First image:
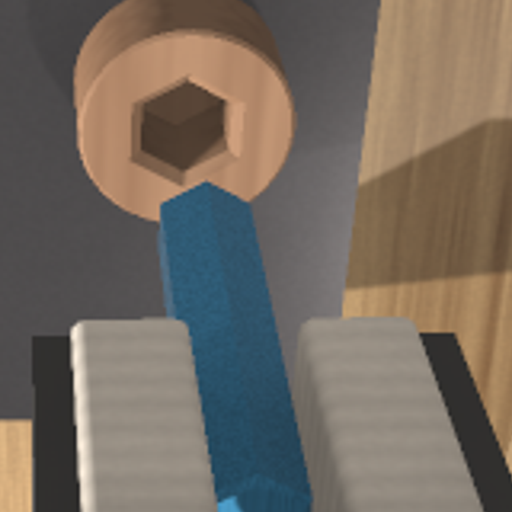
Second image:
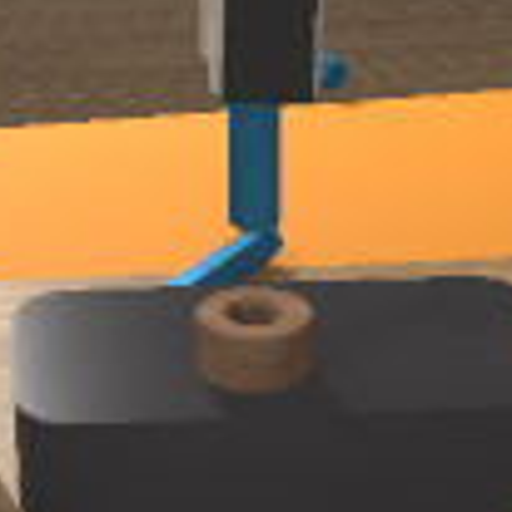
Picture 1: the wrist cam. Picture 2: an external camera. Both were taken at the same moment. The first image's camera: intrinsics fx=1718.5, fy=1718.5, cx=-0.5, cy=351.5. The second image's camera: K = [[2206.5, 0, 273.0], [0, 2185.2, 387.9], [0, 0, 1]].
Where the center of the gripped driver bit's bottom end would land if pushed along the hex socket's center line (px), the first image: [186, 132]
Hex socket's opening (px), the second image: [254, 311]
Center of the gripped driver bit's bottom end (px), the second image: [255, 225]
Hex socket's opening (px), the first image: [186, 132]
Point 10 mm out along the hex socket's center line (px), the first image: [196, 184]
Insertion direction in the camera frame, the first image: [0.00, -0.58, 0.82]
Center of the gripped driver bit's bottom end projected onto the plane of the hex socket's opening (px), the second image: [254, 311]
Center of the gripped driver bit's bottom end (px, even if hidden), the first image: [203, 222]
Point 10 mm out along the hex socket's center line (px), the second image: [255, 260]
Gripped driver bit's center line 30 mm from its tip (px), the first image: [238, 435]

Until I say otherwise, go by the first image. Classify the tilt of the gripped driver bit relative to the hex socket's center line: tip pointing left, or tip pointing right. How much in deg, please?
Right, 0.5°
